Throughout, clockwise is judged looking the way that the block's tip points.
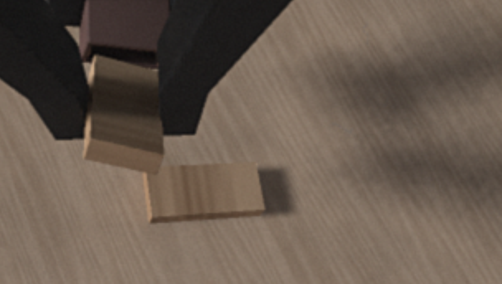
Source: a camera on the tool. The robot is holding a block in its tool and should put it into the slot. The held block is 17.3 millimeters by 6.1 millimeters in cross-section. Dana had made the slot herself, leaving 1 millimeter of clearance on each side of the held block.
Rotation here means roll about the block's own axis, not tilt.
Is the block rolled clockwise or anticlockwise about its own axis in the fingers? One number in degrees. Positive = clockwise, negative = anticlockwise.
19

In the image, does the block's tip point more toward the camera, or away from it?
Away
